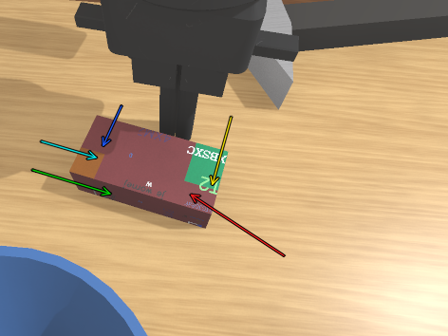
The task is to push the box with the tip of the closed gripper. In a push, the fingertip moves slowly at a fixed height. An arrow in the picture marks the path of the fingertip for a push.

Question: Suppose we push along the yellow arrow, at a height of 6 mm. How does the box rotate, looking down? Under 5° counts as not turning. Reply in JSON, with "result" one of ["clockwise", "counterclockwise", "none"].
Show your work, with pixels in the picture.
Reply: The push goes from [231, 116] to [212, 184].
In the picture, it goes mostly down.
The center of mass is at [150, 171].
The push's line passes right of the center of mass.
Pushing down, right of the center of mass, turns it clockwise.
Answer: {"result": "clockwise"}
